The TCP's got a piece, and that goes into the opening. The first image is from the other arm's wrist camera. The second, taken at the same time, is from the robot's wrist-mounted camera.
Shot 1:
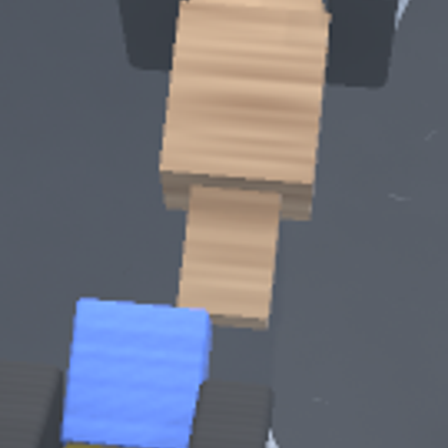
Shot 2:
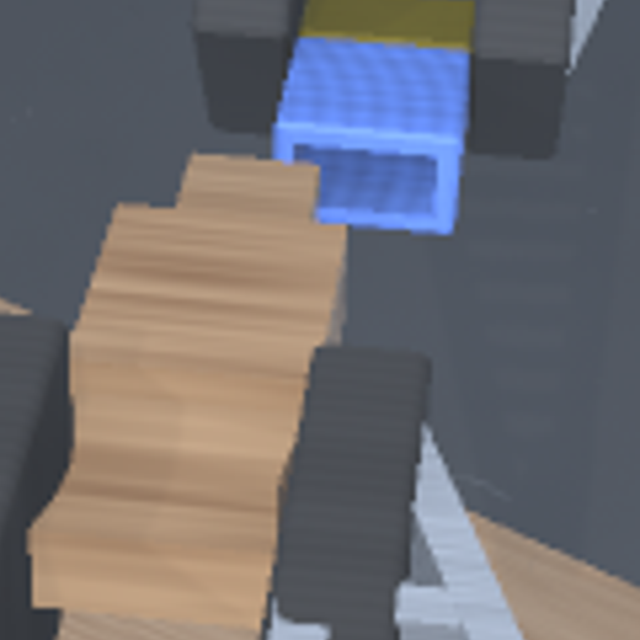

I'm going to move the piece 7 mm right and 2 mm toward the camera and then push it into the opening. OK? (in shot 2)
No. Tilt the piece's rear end 2 deg toward the camera, pivoting on its tip. Then make that move, and push it straight in.
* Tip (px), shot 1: x=222, y=320
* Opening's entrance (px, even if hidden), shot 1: x=146, y=313
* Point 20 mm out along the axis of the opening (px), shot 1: x=168, y=122
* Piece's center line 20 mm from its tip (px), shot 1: x=244, y=131
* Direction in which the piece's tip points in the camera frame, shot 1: [-0.11, 0.97, -0.21]
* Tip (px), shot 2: x=255, y=181
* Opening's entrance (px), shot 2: x=364, y=180
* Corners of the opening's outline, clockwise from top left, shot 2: x=294, y=143, x=438, y=156, x=433, y=217, x=291, y=204
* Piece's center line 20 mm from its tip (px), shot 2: x=216, y=338
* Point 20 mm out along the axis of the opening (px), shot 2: x=336, y=329
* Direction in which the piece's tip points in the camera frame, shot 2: [0.09, -0.61, 0.79]
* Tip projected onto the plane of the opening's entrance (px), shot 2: x=256, y=179
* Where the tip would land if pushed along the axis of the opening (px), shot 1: x=222, y=322
